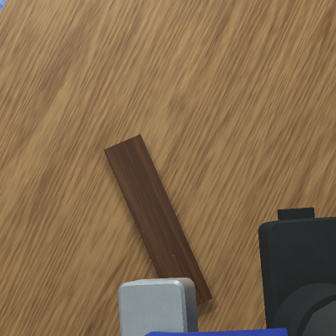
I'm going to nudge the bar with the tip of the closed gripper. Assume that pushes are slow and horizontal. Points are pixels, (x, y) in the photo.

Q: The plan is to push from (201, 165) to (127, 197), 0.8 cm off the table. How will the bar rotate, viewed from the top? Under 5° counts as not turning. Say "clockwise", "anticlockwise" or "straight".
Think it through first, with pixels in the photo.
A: In the photo, it goes mostly left.
The center of mass is at (157, 223).
The push's line passes above the center of mass.
Pushing left, above the center of mass, turns it counterclockwise.
Answer: anticlockwise
